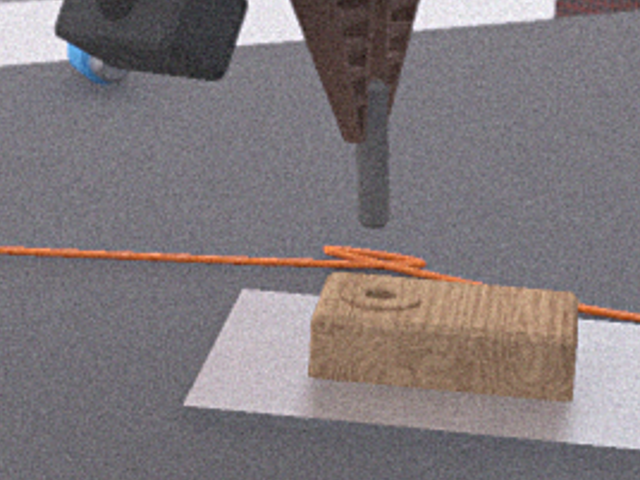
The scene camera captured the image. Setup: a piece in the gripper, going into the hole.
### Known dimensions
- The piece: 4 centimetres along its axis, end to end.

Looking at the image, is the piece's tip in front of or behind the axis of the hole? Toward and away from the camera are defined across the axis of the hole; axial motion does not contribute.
in front
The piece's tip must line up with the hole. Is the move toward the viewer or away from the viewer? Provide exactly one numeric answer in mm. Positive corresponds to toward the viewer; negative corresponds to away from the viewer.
-13
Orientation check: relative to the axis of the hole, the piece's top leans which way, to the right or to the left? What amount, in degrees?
left, 5°
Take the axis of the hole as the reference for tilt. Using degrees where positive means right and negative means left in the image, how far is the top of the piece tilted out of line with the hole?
-5°
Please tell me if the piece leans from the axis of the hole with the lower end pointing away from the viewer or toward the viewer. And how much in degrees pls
toward, 2°
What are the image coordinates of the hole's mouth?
x=381, y=293
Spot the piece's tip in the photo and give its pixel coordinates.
x=374, y=226
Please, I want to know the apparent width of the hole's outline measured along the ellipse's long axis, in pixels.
34 px
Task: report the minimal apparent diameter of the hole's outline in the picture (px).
10 px
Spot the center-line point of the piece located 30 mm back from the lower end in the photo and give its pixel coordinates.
x=371, y=117
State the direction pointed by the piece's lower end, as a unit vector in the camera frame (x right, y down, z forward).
[0.03, 0.98, 0.21]
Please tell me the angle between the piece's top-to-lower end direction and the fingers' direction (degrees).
0°
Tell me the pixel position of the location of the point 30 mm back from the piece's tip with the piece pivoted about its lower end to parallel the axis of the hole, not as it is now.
x=380, y=118
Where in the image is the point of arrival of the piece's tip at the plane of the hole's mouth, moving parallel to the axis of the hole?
x=369, y=307
